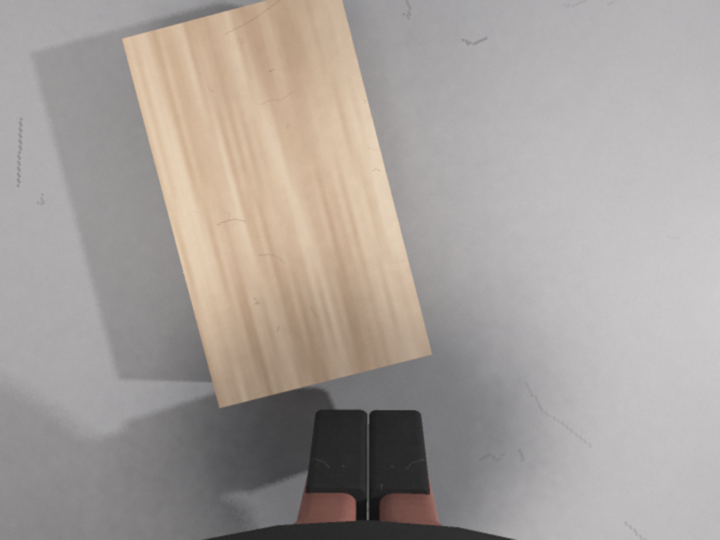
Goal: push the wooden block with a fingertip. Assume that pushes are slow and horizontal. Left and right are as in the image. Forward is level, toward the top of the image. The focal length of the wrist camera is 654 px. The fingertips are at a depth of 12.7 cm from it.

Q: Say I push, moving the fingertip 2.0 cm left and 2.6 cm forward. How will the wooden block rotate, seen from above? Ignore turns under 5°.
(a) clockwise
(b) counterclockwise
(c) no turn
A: a
